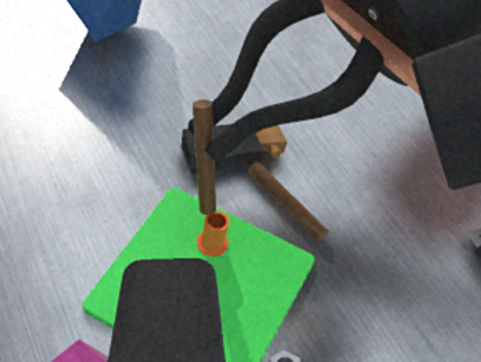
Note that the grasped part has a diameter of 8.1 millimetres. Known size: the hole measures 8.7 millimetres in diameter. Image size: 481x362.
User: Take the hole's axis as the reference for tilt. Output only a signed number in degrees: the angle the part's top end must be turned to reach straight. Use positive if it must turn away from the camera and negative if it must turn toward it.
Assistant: -15.0

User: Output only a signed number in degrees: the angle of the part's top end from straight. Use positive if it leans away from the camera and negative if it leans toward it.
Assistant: 15.0

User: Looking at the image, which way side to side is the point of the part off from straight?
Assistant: Right

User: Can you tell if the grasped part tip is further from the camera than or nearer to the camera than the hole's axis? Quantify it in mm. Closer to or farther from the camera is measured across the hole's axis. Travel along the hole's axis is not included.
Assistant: 3 mm further

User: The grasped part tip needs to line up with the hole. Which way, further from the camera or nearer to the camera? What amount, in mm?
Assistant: 3 mm nearer
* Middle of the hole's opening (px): [217, 220]
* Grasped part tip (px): [207, 209]
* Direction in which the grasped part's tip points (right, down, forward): [0.09, 0.78, 0.62]
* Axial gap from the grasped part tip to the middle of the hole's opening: 2 mm
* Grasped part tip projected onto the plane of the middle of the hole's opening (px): [207, 212]
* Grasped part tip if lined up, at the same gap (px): [217, 217]
